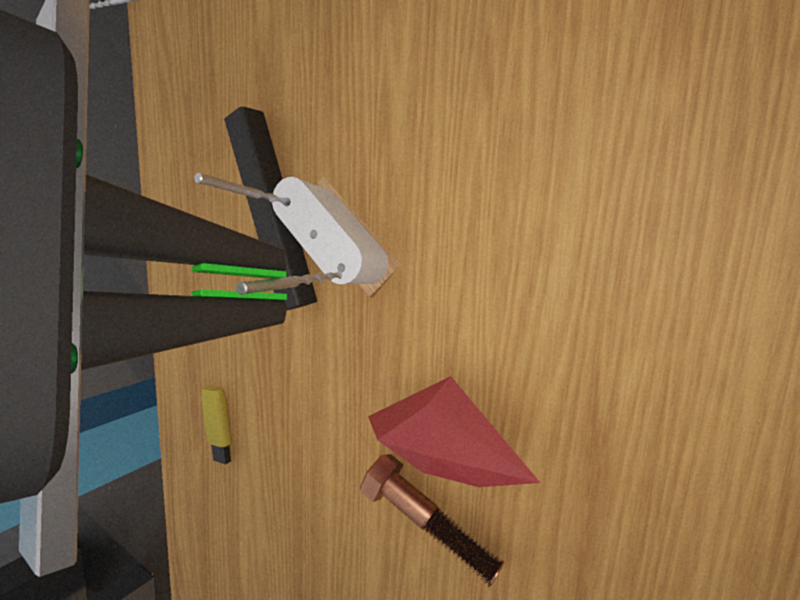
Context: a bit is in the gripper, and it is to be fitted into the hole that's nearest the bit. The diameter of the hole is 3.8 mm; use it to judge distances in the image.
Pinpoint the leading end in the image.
x=340, y=275

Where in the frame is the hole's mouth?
x=341, y=267

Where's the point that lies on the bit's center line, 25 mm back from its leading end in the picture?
x=308, y=279

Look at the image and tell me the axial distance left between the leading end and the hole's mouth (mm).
3

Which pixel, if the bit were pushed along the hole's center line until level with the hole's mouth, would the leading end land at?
x=344, y=275

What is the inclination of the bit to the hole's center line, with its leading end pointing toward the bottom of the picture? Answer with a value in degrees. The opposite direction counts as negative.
-4.2

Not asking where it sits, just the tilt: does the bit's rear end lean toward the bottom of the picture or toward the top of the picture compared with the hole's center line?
down

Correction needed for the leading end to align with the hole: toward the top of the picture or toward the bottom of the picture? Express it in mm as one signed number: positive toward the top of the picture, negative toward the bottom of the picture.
3

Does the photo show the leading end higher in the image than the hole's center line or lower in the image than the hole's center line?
lower

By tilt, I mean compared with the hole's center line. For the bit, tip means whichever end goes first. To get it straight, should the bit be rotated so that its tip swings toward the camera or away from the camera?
Toward the camera

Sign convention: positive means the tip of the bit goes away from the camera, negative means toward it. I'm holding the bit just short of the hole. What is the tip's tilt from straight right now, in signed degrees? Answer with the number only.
6.6

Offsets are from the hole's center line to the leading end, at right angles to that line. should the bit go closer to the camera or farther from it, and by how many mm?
farther from the camera, 2 mm

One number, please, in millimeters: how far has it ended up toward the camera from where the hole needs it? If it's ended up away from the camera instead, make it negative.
+2 mm
